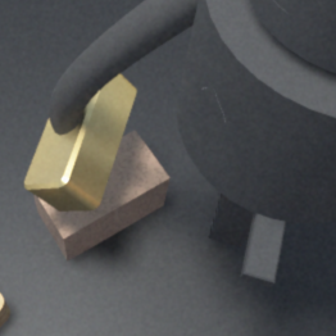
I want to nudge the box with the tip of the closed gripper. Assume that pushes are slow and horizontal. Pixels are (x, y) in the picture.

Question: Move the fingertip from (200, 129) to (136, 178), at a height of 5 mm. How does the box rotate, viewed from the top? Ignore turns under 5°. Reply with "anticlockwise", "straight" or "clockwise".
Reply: straight
